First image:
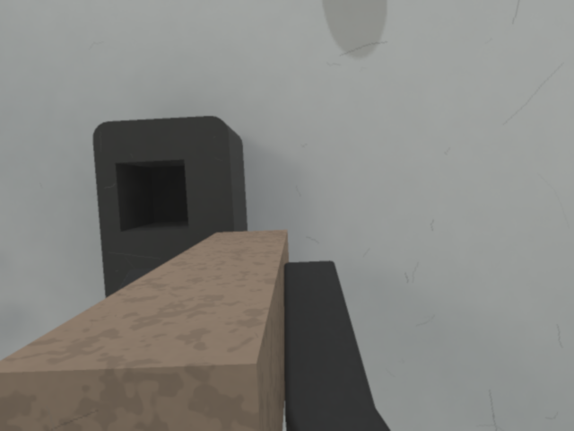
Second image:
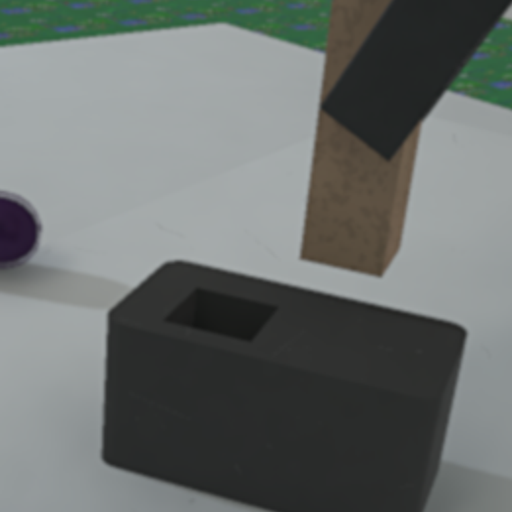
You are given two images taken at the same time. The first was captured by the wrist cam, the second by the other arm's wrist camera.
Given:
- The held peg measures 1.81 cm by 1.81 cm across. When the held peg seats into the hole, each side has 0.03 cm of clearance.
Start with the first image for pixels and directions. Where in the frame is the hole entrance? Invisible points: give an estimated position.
(152, 195)

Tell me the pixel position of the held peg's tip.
(253, 266)

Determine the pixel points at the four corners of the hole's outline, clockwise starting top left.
(115, 162), (184, 159), (188, 228), (120, 231)

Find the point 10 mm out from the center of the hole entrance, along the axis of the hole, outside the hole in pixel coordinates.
(139, 196)

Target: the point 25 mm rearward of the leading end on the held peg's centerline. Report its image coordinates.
(241, 289)

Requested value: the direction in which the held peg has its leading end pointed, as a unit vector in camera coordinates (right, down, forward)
[0.02, -0.07, 1.00]

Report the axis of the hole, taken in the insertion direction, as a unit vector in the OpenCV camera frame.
[0.01, -0.07, 1.00]

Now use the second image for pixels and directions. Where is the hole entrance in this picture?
(222, 313)

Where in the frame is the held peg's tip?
(350, 254)

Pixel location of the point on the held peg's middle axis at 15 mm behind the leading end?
(360, 188)

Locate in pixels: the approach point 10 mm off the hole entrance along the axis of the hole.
(226, 268)

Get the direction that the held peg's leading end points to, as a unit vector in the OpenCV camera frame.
[-0.10, 0.87, 0.49]

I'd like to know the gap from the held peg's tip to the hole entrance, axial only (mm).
7.8 mm

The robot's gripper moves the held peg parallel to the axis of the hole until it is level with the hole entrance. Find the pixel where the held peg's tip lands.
(345, 286)

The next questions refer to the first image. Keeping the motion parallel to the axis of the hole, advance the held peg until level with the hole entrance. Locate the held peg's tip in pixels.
(256, 260)

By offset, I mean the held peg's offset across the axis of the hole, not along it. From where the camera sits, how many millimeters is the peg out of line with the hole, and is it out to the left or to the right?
28.3 mm, to the right

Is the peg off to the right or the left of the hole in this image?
The right

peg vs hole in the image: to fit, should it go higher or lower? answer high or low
high

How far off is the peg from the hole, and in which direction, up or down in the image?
17.8 mm down

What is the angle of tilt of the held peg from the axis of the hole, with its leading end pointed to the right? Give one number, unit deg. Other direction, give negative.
+1

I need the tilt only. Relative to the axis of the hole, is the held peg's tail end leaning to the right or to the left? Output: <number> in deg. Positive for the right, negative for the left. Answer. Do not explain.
-1
